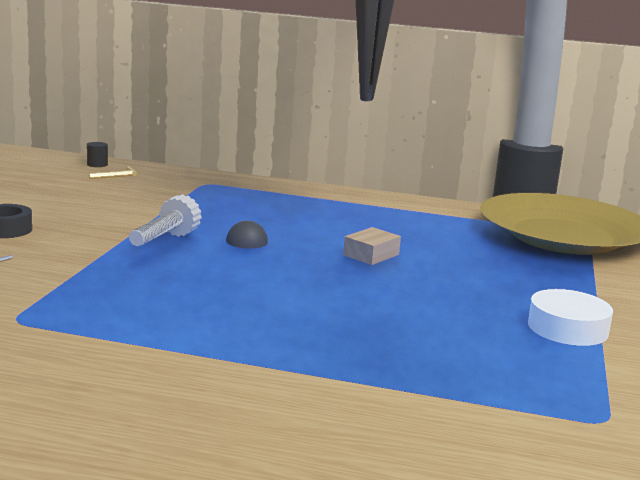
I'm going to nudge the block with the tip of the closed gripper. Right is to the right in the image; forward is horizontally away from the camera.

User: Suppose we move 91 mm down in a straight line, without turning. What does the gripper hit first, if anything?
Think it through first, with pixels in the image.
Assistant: Path of the gripper's tip: (366, 100) to (358, 191)
Height above the table: 140 mm to 48 mm
Nothing is in the way.
Answer: Nothing
